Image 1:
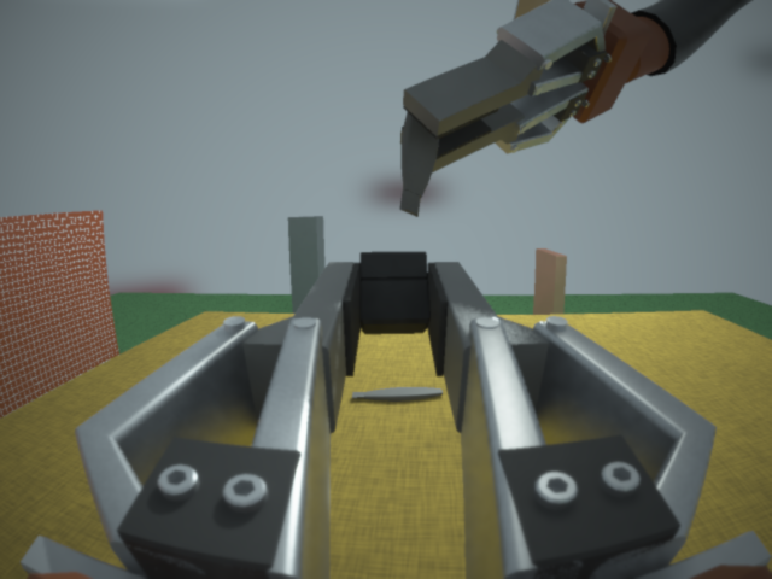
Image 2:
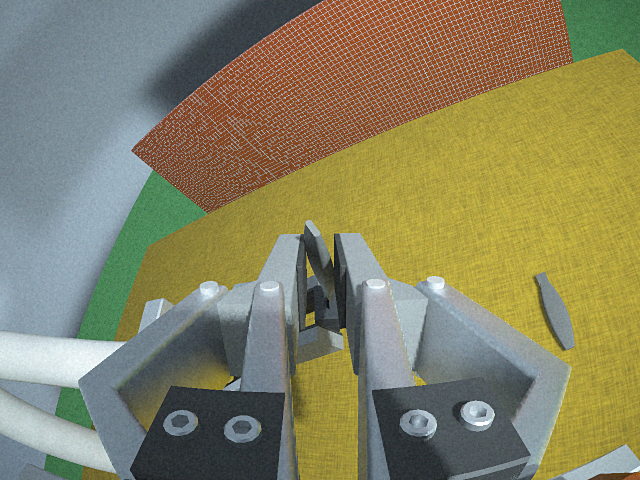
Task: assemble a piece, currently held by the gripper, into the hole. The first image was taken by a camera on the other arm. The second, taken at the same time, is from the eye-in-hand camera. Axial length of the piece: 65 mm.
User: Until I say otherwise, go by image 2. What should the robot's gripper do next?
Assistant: Swing the piece's back end 4 degrees to the right and 10 degrees further from the camera, pivoting on its tip. Twist it 30 degrees clockwise, as seen from its back end. Shift the piece 6.9 mm further from the camera. Then guide it straight in.
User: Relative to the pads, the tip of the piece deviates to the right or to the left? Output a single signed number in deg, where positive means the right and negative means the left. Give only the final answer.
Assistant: 5
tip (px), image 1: (410, 212)
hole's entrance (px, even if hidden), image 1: (392, 261)
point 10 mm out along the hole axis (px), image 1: (392, 235)
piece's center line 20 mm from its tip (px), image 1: (416, 168)
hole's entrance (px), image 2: (327, 301)
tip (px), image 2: (327, 295)
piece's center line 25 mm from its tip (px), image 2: (323, 275)
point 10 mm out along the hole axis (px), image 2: (326, 292)
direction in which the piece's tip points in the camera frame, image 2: [0.09, 0.51, 0.86]
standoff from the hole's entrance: 19.5 mm
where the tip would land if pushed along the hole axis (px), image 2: (327, 312)
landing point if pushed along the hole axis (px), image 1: (413, 261)
